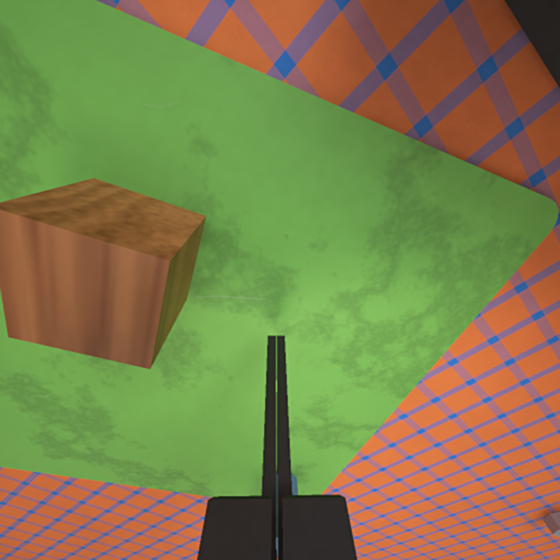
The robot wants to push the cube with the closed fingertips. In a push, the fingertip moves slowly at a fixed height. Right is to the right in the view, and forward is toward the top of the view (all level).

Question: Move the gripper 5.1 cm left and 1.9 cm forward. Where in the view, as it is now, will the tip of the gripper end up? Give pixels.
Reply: (139, 305)

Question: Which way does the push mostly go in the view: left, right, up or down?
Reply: left

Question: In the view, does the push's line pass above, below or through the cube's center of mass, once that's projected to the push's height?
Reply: Below it

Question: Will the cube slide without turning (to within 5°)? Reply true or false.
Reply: false
